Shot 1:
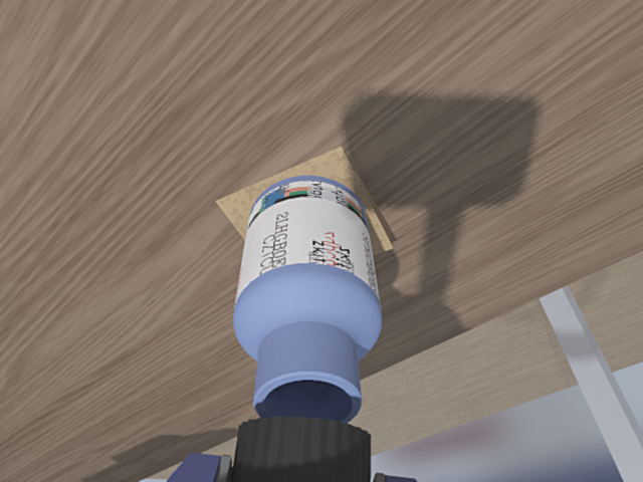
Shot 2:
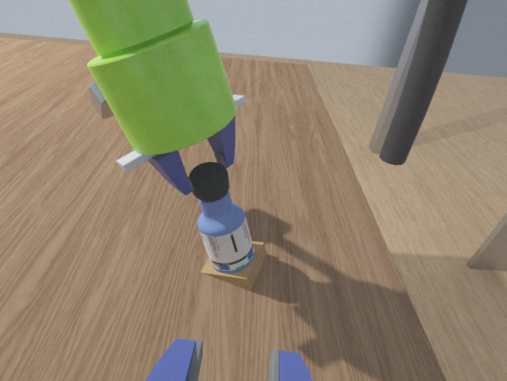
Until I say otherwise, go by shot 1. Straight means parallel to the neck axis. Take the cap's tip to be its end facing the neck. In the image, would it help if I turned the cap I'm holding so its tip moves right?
No
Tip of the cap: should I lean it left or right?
Left.
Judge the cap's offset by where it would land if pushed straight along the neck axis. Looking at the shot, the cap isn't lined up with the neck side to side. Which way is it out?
Left
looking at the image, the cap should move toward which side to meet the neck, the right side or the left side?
the right side
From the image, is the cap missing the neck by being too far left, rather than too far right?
Yes
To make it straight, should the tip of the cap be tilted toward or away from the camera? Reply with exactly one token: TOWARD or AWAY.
AWAY
